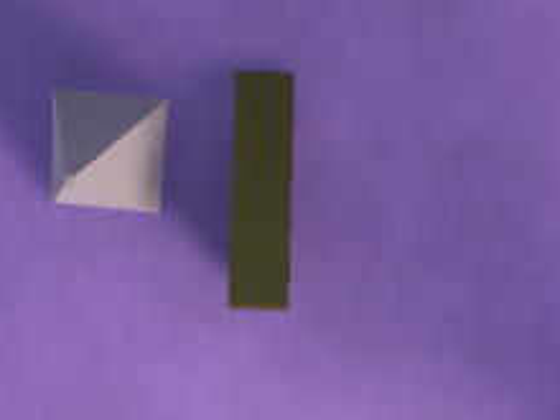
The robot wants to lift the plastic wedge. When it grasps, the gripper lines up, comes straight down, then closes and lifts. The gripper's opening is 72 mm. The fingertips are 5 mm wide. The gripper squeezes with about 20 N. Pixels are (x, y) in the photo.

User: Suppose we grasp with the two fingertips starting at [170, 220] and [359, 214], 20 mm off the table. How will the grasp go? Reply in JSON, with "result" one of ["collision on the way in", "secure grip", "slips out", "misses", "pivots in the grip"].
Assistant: {"result": "secure grip"}
